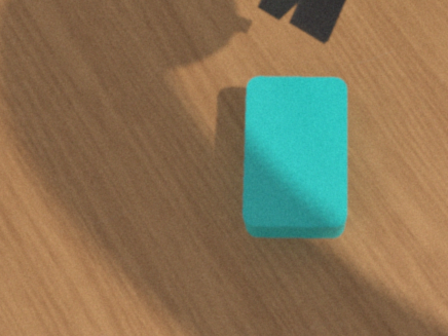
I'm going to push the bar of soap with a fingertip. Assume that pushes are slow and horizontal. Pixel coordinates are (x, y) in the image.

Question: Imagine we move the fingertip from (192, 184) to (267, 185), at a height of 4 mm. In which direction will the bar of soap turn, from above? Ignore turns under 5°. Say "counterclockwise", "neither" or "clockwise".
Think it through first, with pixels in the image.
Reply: In the image, it goes mostly right.
The center of mass is at (296, 157). Projected to the push's height, it's at (296, 162).
The push's line passes below the center of mass.
Pushing right, below the center of mass, turns it counterclockwise.
Answer: counterclockwise
